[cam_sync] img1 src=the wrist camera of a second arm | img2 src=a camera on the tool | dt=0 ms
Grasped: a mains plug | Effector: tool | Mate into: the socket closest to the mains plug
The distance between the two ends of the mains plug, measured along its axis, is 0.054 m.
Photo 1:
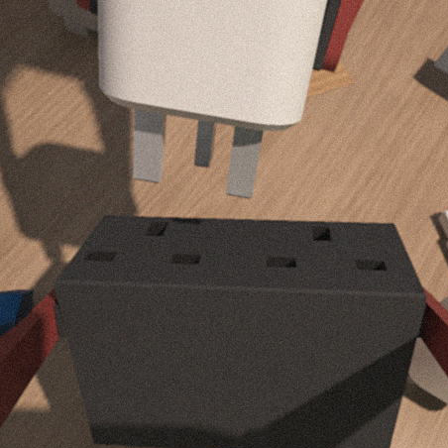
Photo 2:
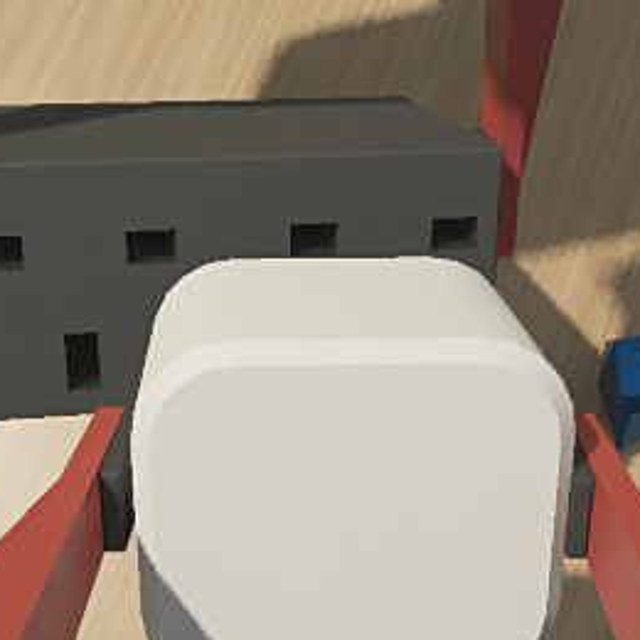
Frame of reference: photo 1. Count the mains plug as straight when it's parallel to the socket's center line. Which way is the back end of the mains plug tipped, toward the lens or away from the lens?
Toward the lens
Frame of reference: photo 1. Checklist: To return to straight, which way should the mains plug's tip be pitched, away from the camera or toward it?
The tip should be pitched 3° toward the camera.
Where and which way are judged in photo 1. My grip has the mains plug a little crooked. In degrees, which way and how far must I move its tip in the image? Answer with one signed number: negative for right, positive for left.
-8°
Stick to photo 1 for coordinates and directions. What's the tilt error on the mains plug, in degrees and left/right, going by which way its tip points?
8° left
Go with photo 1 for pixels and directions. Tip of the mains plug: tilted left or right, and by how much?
Left by 8°
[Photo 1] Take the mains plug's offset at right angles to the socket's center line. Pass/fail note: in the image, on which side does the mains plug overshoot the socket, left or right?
Right
